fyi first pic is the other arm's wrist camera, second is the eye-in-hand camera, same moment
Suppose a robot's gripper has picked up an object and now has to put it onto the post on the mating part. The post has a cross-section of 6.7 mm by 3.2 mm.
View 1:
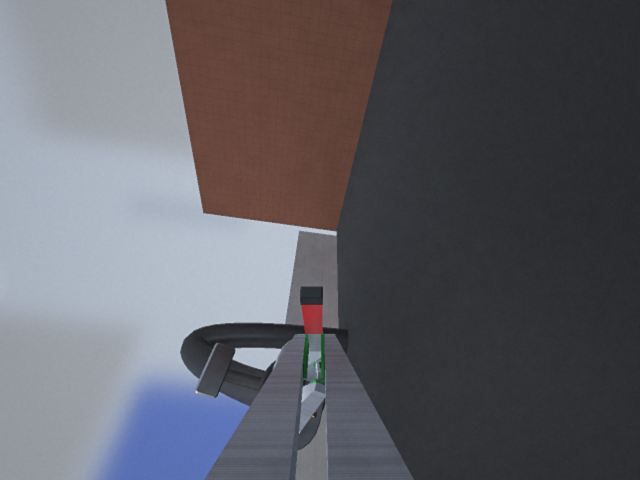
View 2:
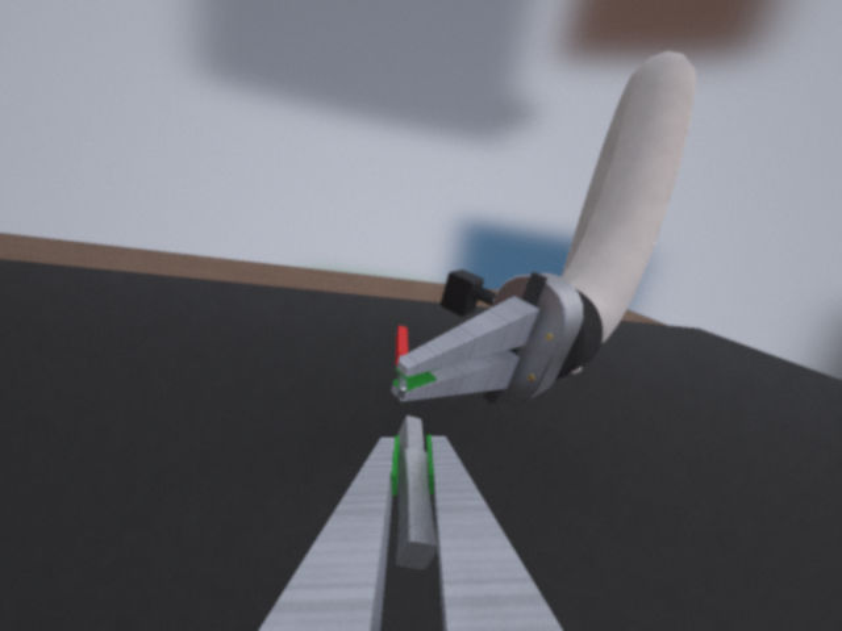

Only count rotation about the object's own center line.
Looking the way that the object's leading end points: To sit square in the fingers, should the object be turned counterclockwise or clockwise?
counterclockwise
